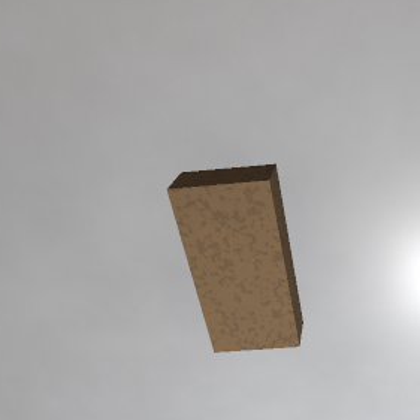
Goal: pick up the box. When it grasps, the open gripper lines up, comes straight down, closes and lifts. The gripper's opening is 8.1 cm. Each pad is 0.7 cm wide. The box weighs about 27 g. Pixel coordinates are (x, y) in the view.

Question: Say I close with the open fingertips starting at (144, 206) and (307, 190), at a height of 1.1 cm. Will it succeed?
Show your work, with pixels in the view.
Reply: Way in: clear.
The fingers overlap it by 1.2 cm from their tips.
Width at the pads: 4.7 cm
Once gripped, the pads press on it head-on.
Weight: about 27 g
Center of mass: (243, 263), 3.6 cm horizontally from the middle of where it's gripped
The pads can hold that.
Answer: Yes.
